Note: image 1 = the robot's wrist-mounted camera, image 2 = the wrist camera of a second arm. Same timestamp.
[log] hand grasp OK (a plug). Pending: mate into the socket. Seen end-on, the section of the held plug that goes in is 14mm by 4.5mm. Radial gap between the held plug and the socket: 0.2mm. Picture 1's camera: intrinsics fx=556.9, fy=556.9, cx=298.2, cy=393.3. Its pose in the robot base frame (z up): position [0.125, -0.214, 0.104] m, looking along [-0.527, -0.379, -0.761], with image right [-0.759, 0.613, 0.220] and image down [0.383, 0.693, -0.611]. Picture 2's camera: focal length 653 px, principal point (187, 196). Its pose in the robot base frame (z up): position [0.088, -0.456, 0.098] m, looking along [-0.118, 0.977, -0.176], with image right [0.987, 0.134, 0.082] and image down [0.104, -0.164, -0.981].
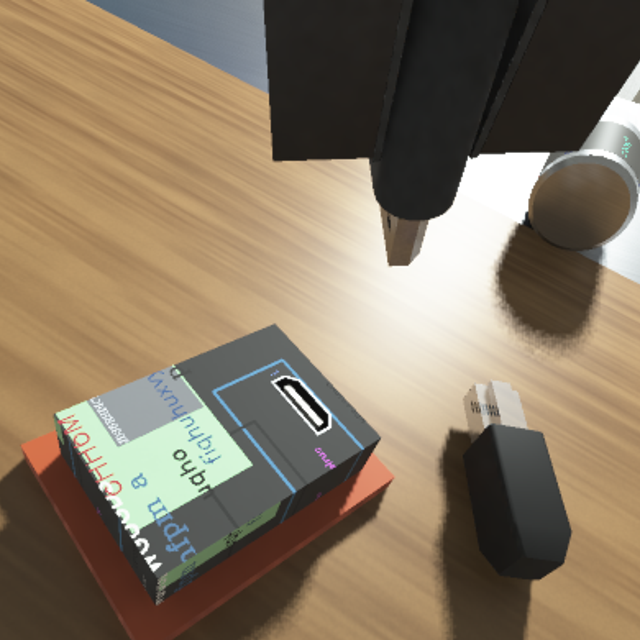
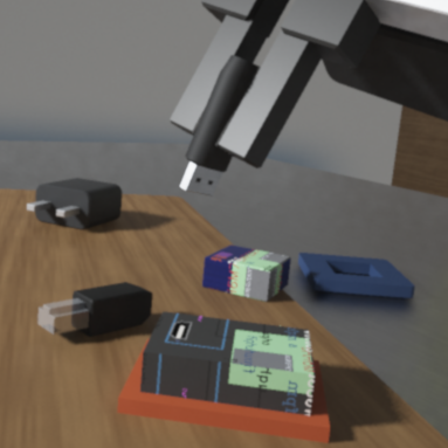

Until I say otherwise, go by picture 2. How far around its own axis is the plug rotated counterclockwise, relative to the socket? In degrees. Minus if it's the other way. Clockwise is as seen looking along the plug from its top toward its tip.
-35
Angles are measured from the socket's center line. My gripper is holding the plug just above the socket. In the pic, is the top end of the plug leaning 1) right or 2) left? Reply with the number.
1
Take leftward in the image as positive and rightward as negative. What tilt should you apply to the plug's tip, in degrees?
-18°
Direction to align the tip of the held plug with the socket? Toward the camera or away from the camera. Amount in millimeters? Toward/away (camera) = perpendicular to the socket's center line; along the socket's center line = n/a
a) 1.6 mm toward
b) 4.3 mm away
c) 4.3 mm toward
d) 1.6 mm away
c
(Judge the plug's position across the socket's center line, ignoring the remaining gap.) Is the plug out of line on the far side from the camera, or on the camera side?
On the far side from the camera, 4.3 mm.
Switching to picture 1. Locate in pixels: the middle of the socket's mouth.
(304, 402)
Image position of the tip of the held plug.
(398, 226)
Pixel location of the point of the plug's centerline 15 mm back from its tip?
(419, 132)
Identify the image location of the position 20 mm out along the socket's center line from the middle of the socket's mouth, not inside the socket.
(330, 334)
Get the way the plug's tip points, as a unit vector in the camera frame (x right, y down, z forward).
[0.00, 0.45, 0.89]
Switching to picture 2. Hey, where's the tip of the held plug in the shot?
(194, 190)
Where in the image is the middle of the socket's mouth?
(180, 329)
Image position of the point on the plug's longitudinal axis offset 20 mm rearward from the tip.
(218, 133)
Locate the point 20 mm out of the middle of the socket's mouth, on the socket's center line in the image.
(185, 270)
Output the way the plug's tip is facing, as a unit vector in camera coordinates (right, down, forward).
[-0.38, 0.91, 0.18]
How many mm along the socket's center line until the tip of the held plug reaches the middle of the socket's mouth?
45.5 mm
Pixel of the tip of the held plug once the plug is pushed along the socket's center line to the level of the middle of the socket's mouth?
(182, 325)
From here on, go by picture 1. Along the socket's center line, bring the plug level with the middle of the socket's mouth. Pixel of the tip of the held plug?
(317, 417)
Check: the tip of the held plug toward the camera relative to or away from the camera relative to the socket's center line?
Toward
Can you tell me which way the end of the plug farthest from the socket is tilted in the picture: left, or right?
Left
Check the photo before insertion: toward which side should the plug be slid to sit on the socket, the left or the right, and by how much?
The left, 3.5 mm
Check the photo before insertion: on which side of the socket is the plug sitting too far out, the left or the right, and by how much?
The right, 3.5 mm
